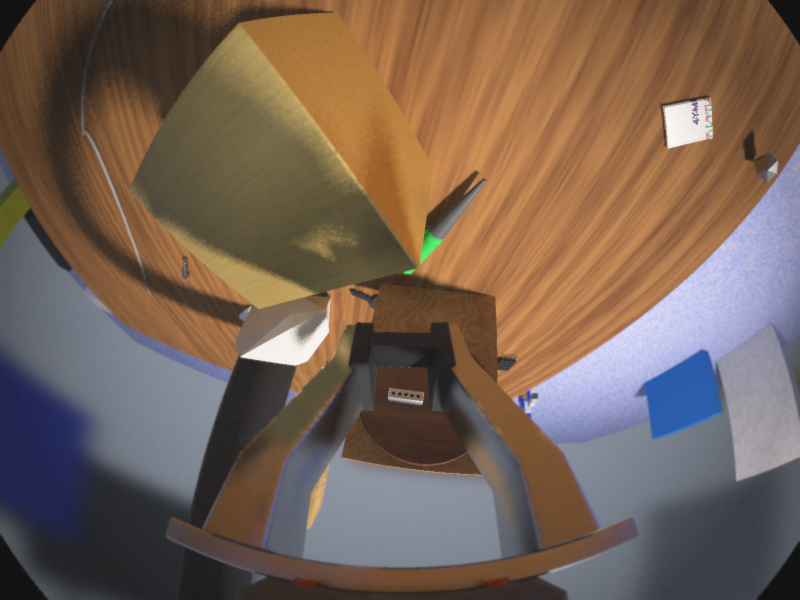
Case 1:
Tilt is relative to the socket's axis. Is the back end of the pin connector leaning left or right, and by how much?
Right, 3°
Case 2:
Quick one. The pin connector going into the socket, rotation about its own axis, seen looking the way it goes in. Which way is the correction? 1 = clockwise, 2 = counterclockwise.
1
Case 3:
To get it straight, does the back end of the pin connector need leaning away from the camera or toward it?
Away from the camera
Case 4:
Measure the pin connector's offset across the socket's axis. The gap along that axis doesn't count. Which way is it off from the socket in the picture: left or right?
Left
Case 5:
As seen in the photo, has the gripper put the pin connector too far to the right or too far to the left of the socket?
It has put it too far to the left.
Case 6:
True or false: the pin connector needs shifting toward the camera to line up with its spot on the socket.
False
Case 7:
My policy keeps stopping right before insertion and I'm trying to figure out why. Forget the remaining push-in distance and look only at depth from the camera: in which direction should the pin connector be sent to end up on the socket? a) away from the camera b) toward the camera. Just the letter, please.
a
